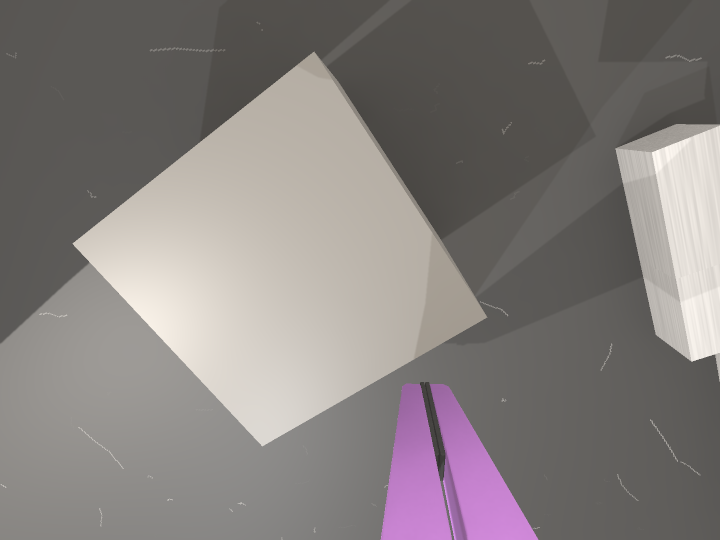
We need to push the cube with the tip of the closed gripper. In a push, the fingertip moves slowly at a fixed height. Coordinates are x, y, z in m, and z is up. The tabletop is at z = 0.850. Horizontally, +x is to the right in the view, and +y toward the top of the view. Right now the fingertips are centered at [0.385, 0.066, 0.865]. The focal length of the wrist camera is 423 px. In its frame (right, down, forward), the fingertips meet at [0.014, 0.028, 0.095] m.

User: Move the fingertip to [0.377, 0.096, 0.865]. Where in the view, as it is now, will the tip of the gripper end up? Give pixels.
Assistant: [390, 268]

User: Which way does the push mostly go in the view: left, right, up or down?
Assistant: up

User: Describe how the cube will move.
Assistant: It slides, and turns counterclockwise by about 10° (seen from above).
